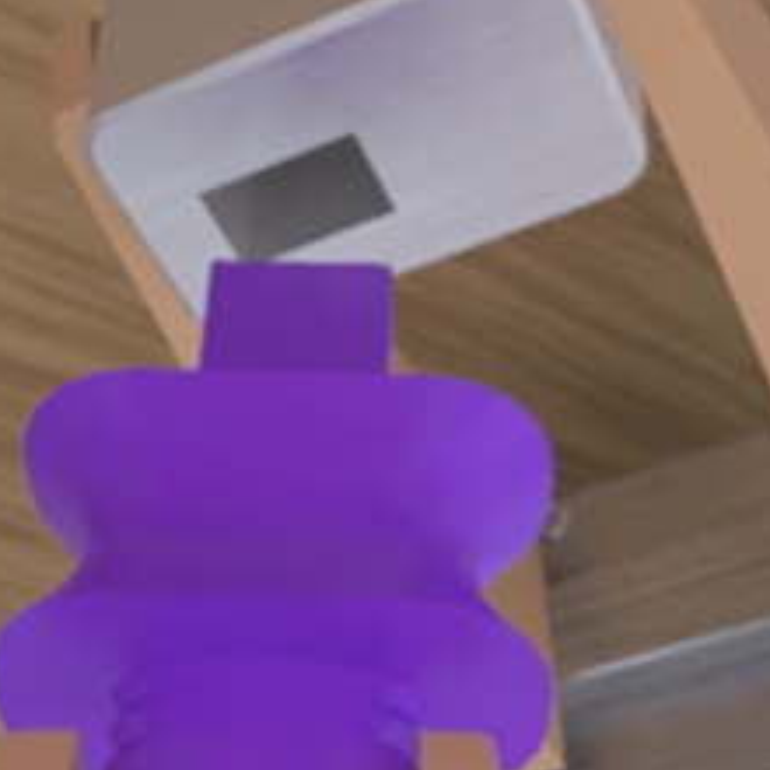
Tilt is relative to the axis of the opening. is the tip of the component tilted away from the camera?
no

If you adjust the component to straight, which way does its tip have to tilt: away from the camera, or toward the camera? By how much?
Away from the camera, 2 degrees

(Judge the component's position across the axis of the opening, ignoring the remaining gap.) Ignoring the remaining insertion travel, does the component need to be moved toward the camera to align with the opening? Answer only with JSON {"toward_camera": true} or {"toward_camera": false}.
{"toward_camera": false}

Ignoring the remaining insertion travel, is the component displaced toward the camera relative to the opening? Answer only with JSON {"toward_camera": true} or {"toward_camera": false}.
{"toward_camera": true}

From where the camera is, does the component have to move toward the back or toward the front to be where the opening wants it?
back

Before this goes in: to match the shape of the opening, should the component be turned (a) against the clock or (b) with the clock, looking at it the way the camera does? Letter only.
a

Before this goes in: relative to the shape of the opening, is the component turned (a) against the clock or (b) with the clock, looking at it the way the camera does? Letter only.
b

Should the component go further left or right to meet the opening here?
left

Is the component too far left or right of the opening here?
right
